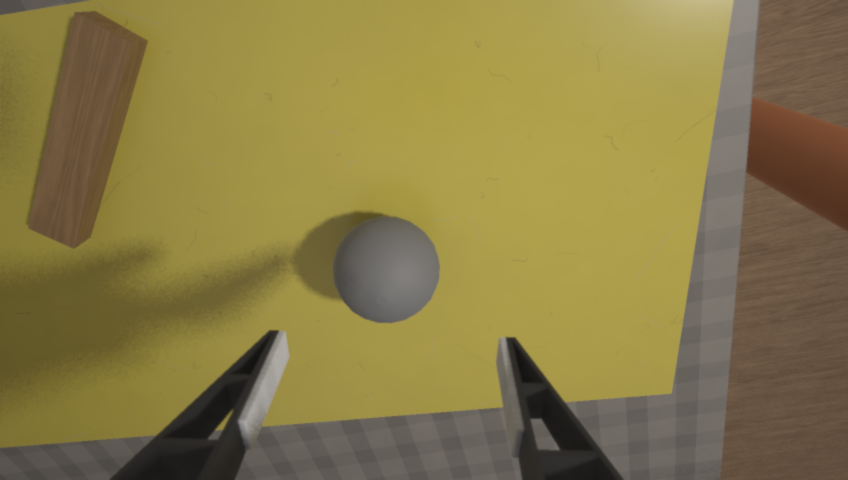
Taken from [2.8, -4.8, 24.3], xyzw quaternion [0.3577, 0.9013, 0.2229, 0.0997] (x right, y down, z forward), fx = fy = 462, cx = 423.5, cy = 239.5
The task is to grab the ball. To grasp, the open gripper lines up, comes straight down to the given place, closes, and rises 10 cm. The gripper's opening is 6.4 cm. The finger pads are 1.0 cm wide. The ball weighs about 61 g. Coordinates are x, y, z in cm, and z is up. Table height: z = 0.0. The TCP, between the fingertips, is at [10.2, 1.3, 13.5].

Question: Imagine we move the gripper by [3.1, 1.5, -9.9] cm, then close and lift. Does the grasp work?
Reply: Yes

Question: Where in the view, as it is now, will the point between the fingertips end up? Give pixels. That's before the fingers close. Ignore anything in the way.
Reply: [386, 265]

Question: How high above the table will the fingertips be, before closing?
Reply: 3.6 cm
